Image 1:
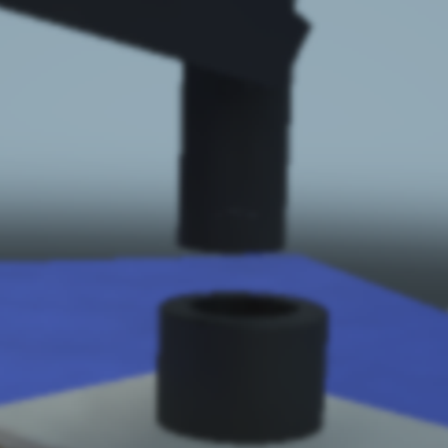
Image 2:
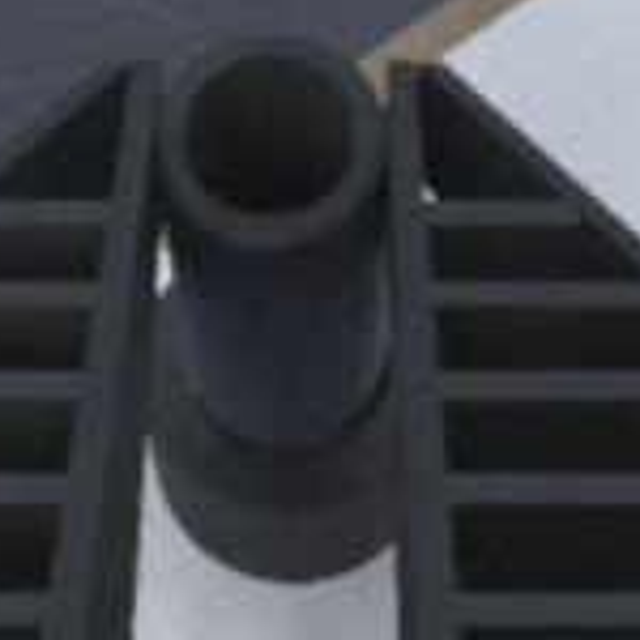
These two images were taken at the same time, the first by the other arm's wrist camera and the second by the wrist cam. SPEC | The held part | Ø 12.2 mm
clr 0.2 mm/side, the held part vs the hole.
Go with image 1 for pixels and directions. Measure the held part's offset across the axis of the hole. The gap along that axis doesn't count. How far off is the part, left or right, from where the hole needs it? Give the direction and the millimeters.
2 mm left

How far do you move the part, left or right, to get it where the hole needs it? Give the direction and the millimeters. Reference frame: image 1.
2 mm right

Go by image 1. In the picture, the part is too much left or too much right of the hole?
Too much left
